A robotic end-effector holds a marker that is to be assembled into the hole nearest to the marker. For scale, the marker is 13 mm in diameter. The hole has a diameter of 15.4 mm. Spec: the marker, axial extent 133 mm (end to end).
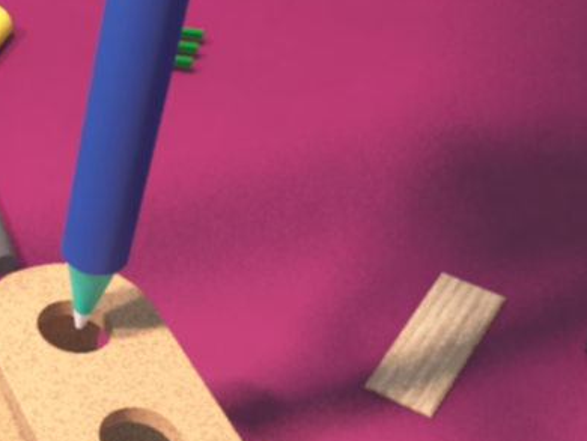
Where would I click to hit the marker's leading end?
(79, 326)
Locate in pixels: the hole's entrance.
(74, 326)
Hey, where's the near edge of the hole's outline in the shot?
(69, 352)
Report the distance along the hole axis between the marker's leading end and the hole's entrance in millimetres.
0.2 mm
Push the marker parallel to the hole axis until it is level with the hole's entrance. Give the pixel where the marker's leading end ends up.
(79, 326)
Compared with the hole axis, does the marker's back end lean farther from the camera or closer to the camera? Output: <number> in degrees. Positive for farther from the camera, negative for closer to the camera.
0
